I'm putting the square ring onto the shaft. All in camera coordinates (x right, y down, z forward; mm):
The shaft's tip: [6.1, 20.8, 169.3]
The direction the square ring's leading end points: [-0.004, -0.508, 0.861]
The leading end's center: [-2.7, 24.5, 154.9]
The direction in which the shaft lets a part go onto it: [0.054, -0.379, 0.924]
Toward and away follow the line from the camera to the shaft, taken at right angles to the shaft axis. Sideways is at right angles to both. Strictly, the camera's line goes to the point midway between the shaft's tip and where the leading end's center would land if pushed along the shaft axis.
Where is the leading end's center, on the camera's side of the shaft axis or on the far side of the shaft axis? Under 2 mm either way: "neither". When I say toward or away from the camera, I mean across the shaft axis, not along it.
neither
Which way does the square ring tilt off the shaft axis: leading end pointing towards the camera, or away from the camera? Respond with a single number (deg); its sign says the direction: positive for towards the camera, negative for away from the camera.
8.0
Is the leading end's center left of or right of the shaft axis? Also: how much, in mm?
8.1 mm left
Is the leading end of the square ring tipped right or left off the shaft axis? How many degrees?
3.9° left
